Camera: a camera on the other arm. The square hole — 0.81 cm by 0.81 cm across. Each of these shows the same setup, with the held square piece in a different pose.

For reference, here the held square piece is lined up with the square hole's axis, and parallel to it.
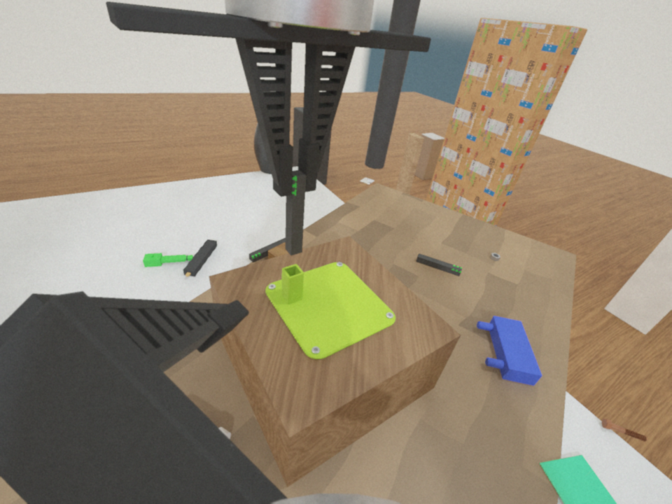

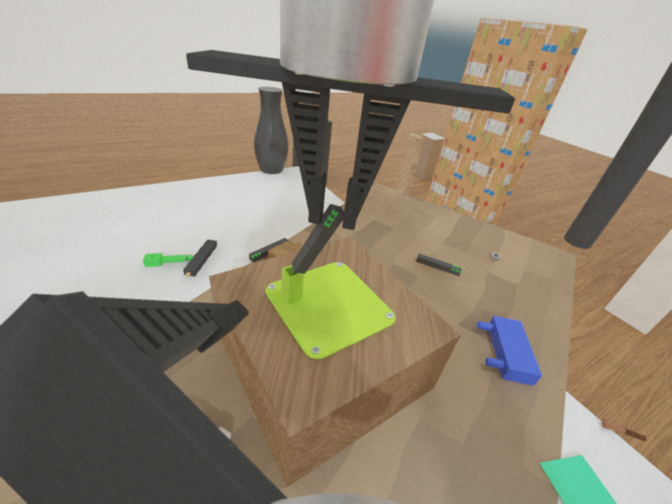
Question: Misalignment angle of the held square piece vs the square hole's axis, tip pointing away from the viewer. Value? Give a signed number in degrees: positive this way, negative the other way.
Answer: 6
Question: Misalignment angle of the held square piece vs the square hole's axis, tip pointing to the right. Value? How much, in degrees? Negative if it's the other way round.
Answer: -23
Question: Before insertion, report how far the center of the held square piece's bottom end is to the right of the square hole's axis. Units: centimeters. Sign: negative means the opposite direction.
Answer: 0.3
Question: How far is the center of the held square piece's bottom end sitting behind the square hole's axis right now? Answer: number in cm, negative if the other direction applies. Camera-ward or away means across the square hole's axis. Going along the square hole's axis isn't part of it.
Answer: -0.4
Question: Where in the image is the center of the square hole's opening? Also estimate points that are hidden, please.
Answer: x=292, y=270

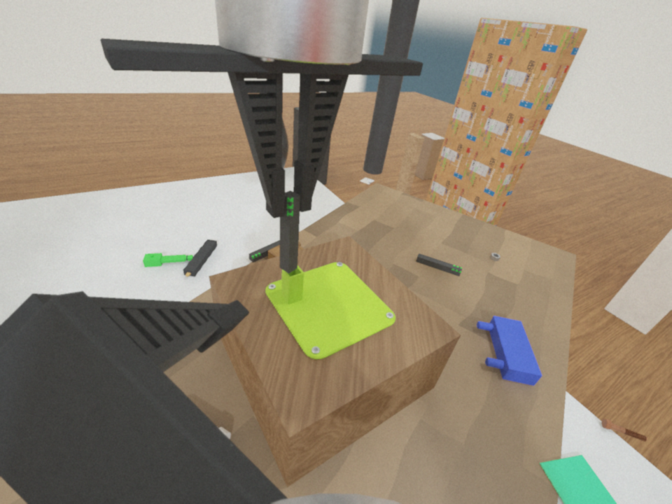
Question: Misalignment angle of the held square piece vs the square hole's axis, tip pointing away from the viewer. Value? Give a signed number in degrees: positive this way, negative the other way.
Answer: 0
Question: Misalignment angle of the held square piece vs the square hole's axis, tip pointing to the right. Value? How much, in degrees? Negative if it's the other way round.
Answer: 0
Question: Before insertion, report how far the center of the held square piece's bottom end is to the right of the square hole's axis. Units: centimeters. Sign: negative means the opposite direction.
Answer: -0.3
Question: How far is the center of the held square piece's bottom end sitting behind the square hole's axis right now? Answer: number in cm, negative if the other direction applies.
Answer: -0.4
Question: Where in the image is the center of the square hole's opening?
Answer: x=292, y=270

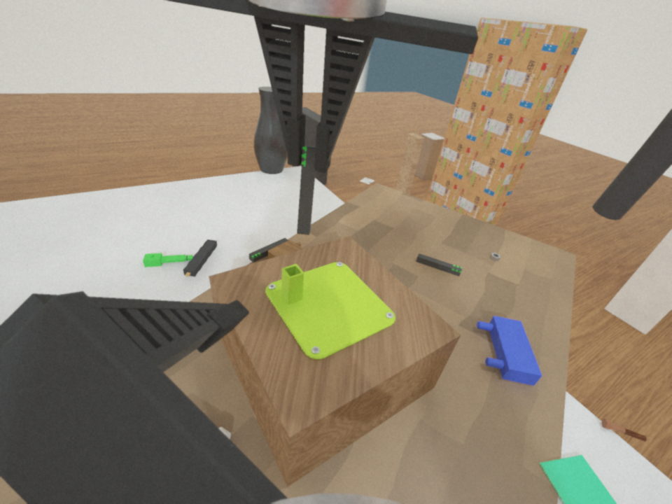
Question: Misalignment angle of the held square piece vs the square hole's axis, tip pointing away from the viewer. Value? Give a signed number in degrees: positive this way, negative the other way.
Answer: -15
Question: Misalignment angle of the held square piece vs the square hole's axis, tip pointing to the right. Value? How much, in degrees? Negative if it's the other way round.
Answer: -2
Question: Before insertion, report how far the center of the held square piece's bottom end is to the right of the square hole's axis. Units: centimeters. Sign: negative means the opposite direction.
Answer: 0.6
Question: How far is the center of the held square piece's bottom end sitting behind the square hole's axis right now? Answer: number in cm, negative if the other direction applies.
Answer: 0.7
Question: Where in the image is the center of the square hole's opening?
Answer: x=292, y=270

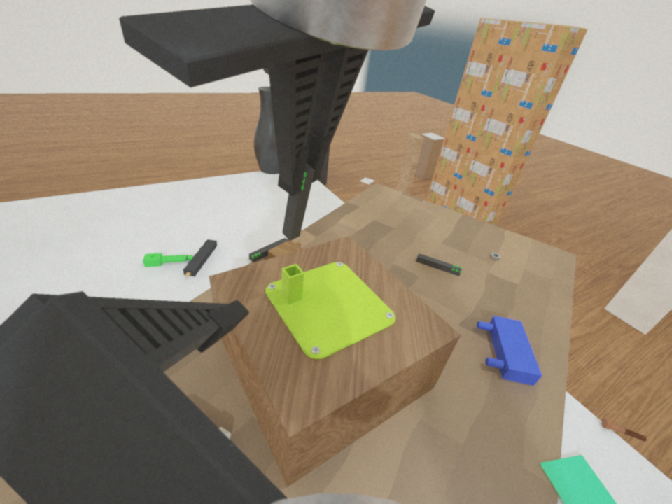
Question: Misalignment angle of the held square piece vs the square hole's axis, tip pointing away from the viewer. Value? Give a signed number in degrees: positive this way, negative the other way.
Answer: 15
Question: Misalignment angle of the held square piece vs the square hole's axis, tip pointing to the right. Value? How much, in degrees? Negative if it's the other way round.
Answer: -6
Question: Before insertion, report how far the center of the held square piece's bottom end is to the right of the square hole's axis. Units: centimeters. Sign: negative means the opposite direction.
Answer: -0.2
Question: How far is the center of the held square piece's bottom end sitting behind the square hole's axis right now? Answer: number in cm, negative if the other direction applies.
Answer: 0.4
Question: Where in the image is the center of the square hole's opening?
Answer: x=292, y=270

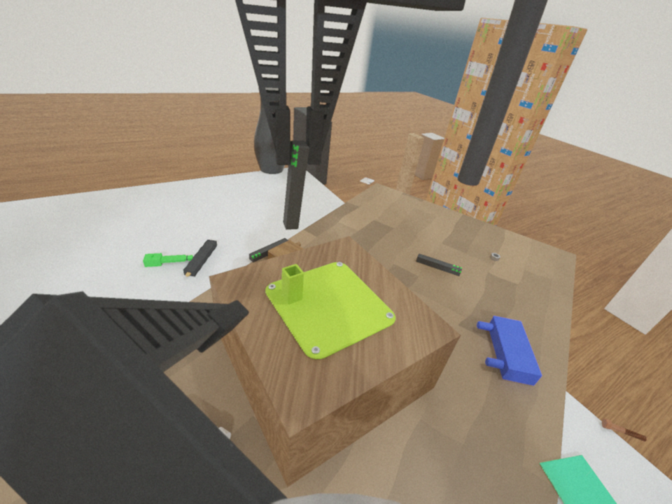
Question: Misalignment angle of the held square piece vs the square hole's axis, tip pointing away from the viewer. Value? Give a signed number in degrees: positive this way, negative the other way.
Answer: 4
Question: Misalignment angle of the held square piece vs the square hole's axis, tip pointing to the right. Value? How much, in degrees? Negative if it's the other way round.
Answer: -4
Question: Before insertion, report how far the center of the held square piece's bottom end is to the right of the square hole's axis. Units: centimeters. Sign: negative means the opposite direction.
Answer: -0.2
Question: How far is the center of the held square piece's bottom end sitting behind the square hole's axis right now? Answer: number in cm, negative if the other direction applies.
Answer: 0.4
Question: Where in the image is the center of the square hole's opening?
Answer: x=292, y=270
